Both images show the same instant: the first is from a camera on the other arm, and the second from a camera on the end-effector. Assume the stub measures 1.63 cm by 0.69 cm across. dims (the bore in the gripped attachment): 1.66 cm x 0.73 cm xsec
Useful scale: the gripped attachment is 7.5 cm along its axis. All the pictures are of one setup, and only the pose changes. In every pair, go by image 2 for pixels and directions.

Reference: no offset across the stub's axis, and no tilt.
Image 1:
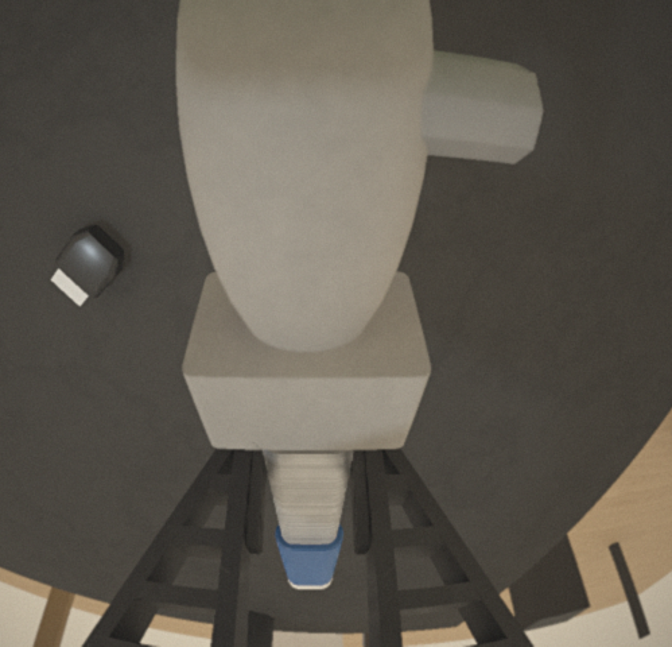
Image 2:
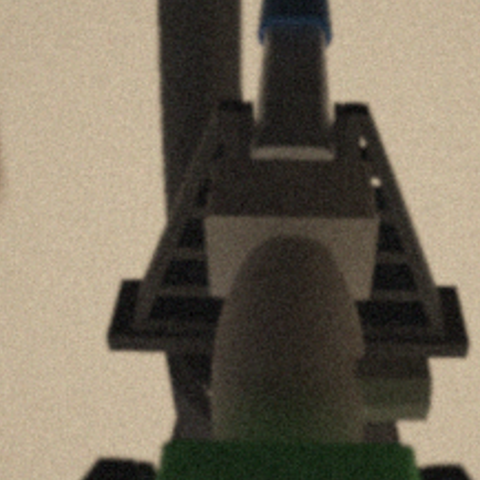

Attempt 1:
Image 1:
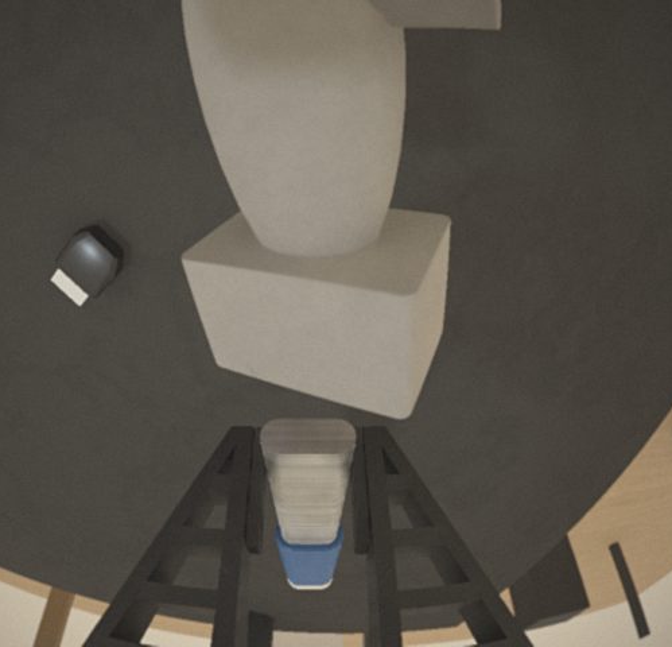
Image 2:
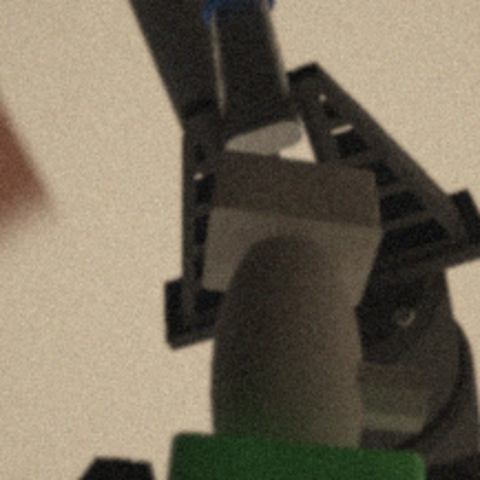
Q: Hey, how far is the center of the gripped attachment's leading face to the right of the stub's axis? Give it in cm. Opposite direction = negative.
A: 0.27
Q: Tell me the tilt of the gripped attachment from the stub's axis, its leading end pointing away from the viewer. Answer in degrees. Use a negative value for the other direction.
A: 7
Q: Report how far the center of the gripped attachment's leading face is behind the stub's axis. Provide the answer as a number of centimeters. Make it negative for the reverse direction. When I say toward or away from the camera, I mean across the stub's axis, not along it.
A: -0.24
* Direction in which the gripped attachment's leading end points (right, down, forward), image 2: [0.00, -0.68, 0.73]

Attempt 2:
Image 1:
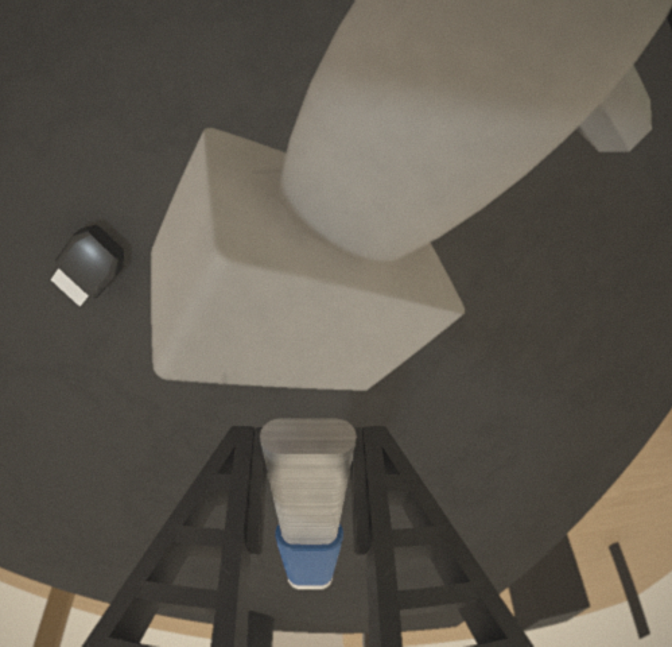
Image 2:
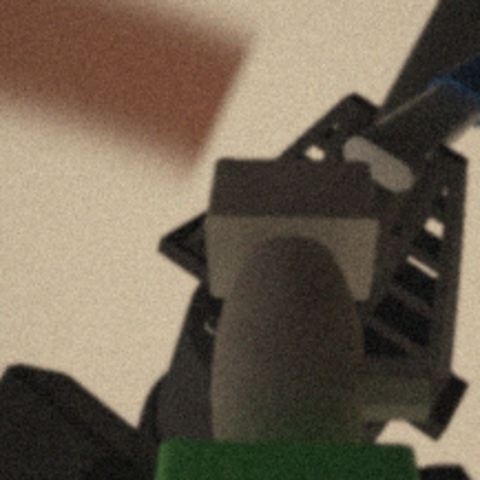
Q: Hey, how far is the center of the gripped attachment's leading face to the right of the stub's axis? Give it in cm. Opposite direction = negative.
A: -0.48
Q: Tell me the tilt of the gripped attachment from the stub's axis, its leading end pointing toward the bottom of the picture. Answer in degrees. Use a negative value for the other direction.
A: -14
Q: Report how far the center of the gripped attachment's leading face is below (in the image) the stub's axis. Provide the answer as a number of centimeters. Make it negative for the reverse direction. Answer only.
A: -0.15
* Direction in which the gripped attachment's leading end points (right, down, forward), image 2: [0.00, -0.68, 0.73]

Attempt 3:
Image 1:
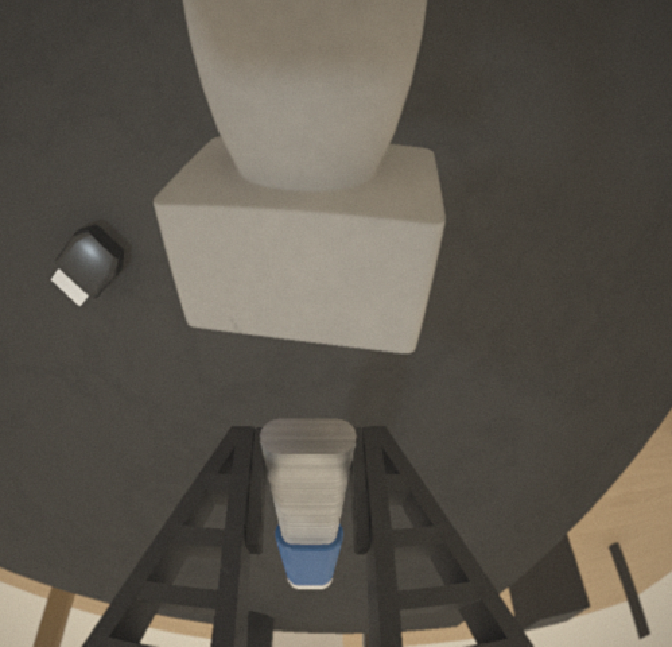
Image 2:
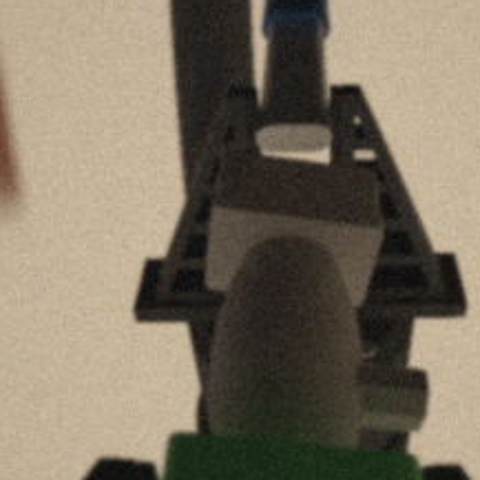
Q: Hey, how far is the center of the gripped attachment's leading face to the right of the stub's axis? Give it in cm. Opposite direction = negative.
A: 0.00
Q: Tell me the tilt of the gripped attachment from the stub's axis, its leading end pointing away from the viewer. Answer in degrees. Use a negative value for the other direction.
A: 0
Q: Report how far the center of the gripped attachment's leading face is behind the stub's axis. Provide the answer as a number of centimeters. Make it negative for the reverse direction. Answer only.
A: -0.49
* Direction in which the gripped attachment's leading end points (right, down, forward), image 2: [0.02, -0.68, 0.73]
